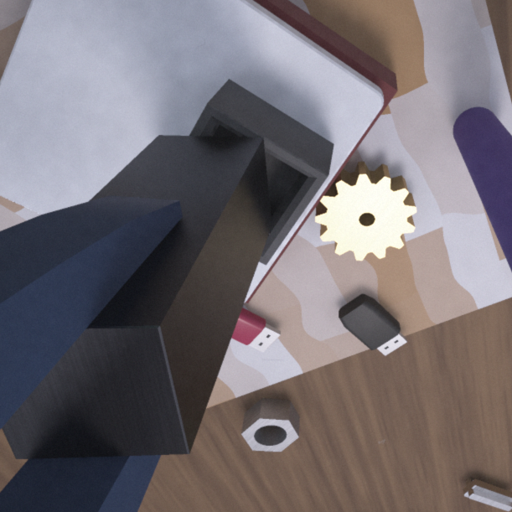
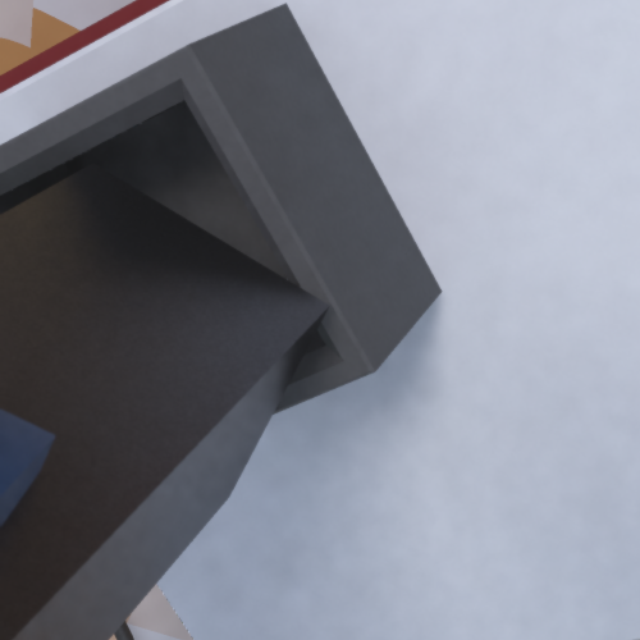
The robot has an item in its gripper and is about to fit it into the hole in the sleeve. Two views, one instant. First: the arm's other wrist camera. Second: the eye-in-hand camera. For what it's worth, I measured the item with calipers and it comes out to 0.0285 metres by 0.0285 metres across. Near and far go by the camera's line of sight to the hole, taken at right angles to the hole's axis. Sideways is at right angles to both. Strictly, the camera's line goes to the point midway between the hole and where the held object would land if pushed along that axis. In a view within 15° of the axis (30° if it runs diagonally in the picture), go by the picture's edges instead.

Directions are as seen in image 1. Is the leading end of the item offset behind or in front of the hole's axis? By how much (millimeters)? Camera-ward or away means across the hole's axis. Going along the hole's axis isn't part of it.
in front, 0.5 mm
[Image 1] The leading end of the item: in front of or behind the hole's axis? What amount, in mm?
in front, 0.5 mm
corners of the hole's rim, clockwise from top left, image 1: [215, 125], [307, 179], [260, 249], [169, 203]
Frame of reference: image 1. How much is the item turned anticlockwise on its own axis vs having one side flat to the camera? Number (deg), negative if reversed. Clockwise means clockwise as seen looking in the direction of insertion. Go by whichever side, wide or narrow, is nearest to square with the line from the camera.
34
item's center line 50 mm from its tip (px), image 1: [157, 278]
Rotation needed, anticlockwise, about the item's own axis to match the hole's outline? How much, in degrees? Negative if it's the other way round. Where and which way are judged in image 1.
-33
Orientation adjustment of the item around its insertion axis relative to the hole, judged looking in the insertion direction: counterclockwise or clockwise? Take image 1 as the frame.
clockwise
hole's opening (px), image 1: [238, 191]
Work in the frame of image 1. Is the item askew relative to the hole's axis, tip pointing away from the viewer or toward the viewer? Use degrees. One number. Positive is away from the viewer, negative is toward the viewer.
0
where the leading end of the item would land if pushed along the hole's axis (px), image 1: [219, 180]
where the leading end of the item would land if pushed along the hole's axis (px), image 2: [171, 333]
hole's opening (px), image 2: [141, 283]
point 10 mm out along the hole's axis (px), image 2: [97, 314]
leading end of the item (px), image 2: [165, 337]
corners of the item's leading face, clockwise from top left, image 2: [94, 162], [330, 304], [230, 496], [11, 368]
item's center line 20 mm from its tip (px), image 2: [76, 414]
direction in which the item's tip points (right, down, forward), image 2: [0.17, -0.44, 0.88]
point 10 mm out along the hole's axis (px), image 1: [231, 206]
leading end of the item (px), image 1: [218, 182]
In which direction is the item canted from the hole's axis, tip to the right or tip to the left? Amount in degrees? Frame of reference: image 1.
right, 1°
